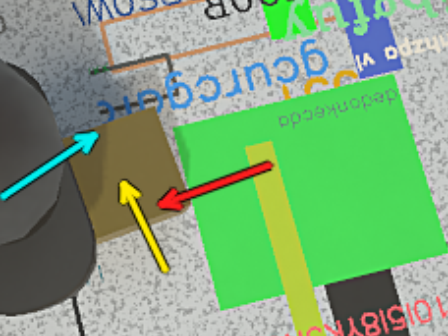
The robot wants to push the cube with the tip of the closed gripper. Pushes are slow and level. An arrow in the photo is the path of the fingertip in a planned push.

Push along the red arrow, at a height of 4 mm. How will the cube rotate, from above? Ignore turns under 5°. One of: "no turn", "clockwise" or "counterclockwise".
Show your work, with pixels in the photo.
The push goes from (269, 165) to (162, 204).
In the photo, it goes mostly left.
The center of mass is at (123, 178). Projected to the push's height, it's at (122, 183).
The push's line passes below the center of mass.
Pushing left, below the center of mass, turns it clockwise.
Answer: clockwise
